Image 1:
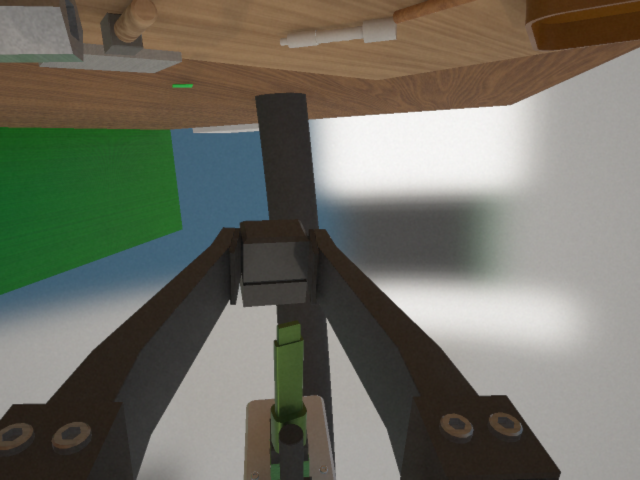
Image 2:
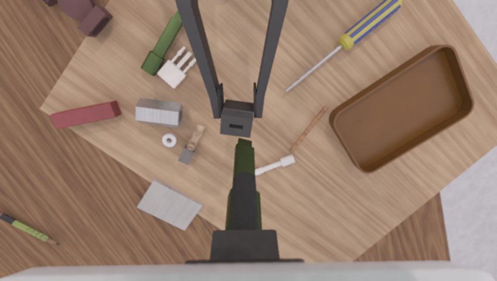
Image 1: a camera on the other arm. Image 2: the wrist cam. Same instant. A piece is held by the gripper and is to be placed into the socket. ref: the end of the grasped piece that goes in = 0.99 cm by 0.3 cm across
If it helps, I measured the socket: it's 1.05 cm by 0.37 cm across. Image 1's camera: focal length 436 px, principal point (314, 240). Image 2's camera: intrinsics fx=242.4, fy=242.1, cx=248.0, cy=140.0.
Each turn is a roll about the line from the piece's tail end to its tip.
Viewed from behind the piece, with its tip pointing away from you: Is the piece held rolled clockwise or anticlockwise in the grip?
Clockwise
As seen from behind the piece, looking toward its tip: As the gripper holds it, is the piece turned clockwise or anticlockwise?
Clockwise
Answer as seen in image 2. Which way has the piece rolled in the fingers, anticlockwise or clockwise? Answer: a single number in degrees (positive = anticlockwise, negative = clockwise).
-17
